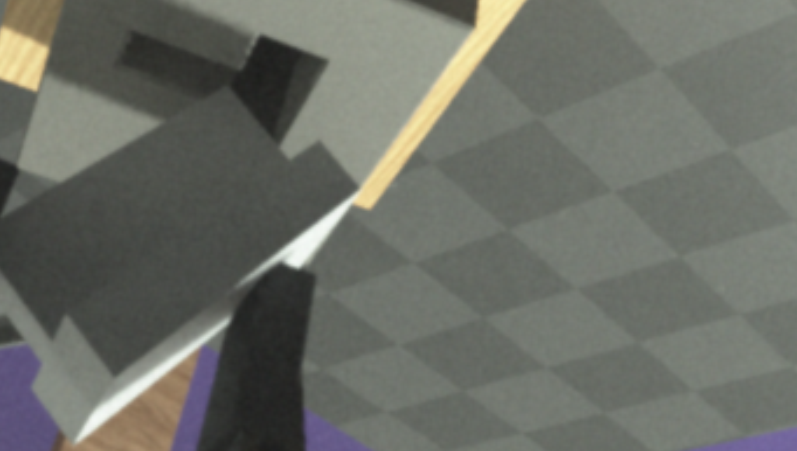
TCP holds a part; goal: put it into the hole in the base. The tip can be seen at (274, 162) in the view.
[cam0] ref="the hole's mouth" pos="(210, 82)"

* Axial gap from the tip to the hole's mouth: 0.84 cm
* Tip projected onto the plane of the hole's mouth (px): (285, 122)
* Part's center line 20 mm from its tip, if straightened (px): (243, 270)
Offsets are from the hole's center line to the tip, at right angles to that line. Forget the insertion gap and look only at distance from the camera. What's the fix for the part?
Move it toward the camera.
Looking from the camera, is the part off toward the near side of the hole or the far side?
Far side
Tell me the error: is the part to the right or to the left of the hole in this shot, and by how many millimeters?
To the right, 13.8 millimeters
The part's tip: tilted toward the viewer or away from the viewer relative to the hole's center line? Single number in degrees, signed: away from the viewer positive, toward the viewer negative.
+1
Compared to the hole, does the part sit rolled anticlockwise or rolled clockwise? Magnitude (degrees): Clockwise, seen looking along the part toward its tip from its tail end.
2° clockwise
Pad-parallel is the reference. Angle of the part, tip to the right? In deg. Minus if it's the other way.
+34
